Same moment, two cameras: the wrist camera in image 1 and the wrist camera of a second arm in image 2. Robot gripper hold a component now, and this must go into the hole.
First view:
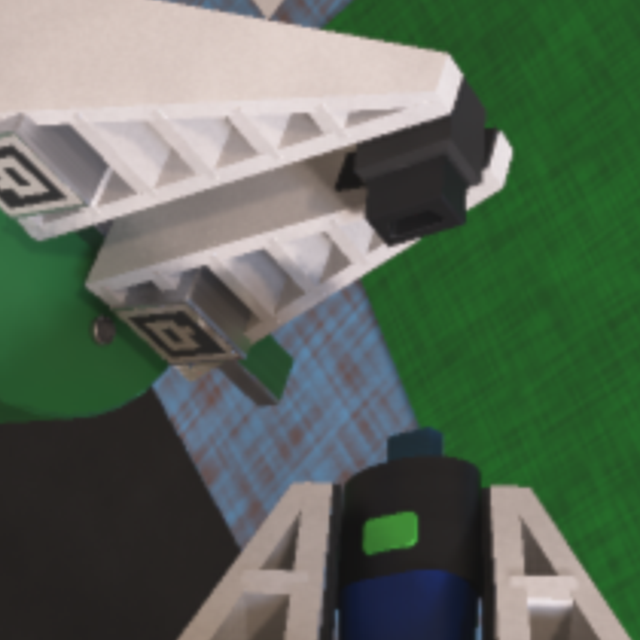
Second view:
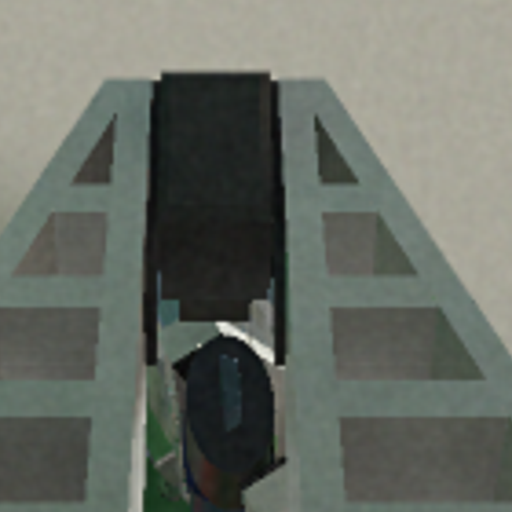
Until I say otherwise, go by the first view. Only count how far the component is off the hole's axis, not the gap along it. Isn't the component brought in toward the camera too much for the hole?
Yes
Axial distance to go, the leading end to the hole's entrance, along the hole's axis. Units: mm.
35.3 mm
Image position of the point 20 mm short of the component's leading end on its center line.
(408, 593)
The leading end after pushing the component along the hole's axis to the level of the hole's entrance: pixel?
(429, 208)
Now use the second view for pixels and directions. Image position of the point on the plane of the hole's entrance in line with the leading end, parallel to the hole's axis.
(233, 236)
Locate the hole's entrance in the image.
(215, 266)
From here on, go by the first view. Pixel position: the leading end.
(412, 435)
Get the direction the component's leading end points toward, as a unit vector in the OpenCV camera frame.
[0.01, -0.77, 0.64]
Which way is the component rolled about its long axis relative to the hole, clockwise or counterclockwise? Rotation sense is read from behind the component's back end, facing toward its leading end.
clockwise
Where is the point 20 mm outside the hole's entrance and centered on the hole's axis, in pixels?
(404, 344)
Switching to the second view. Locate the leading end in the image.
(231, 382)
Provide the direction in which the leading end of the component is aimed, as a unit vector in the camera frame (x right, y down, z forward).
[0.01, -0.60, -0.80]
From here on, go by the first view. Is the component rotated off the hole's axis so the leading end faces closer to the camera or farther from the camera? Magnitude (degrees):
farther, 1°
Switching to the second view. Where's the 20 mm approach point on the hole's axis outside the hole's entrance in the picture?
(215, 352)
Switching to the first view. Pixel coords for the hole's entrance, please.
(414, 223)
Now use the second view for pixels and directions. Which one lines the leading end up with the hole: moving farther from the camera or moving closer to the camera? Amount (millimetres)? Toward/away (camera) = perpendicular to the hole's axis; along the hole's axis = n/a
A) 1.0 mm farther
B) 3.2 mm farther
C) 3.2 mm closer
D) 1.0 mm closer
C
